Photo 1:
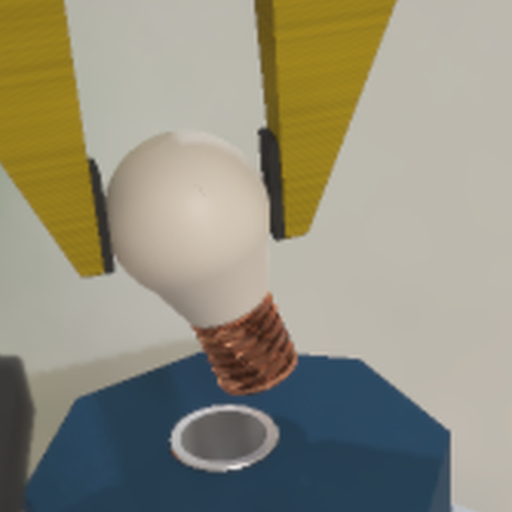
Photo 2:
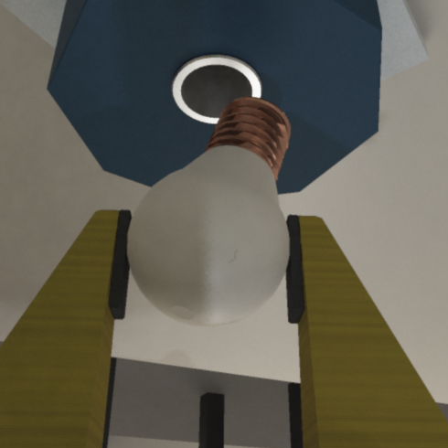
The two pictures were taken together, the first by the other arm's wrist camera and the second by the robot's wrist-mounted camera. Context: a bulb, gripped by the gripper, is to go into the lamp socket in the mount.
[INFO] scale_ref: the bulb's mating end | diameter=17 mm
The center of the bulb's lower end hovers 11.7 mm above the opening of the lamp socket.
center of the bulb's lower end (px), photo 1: (260, 372)
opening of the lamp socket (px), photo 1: (223, 435)
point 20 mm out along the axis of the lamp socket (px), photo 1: (214, 351)
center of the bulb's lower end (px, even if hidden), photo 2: (256, 125)
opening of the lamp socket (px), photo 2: (216, 93)
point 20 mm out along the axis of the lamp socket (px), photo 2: (215, 158)
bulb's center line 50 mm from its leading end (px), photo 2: (185, 306)
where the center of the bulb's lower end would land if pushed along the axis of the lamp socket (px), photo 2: (255, 88)
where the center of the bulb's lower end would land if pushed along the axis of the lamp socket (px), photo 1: (264, 420)

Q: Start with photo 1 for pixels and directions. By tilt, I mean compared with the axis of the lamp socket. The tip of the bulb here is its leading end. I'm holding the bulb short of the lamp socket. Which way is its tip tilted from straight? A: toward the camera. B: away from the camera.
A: A

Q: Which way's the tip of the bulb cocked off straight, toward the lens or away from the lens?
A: Toward

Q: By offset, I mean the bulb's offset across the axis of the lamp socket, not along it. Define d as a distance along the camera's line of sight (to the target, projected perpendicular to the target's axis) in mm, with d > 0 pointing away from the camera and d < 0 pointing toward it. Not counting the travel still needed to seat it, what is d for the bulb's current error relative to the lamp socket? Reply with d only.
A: 4

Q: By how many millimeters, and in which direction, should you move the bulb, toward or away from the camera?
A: 4 mm toward the camera

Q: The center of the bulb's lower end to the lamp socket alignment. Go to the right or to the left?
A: left

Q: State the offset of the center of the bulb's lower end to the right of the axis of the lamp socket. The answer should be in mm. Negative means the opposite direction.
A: 9

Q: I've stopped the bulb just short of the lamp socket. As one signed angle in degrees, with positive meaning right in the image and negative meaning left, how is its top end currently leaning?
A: -17°

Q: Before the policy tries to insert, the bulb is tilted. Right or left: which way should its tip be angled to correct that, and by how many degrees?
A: Left, 17 degrees

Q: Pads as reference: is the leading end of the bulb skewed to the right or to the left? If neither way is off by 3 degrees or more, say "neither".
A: right

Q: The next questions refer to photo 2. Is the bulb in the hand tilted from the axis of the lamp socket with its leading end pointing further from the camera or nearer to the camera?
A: further

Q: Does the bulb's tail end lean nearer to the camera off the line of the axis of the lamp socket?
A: yes

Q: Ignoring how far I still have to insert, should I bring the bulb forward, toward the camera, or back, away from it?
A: I should bring it back.

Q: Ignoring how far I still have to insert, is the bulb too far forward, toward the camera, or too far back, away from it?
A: It's too far forward.

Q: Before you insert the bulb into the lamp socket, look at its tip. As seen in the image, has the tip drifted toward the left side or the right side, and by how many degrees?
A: The right side, 16 degrees

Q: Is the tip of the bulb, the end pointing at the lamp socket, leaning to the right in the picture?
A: Yes
